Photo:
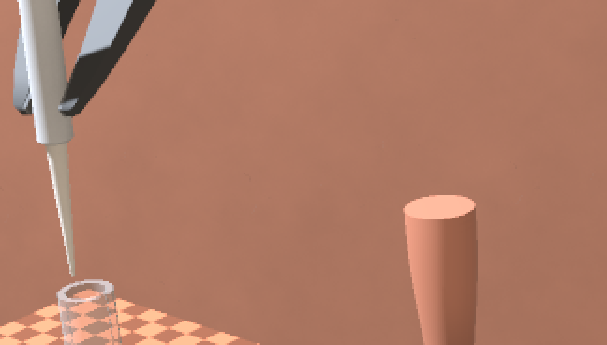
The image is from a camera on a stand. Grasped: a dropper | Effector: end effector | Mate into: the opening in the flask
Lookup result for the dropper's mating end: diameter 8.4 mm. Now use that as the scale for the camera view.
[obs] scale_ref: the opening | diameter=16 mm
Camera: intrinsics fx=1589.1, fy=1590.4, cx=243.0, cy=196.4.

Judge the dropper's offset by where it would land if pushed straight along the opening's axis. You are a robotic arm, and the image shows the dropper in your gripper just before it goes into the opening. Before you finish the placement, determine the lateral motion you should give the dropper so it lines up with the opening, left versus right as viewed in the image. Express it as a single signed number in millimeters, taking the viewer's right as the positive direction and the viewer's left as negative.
+3.7 mm

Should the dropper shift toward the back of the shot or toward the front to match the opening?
Toward the back

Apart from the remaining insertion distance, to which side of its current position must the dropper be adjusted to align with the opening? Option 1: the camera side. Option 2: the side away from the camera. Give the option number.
2
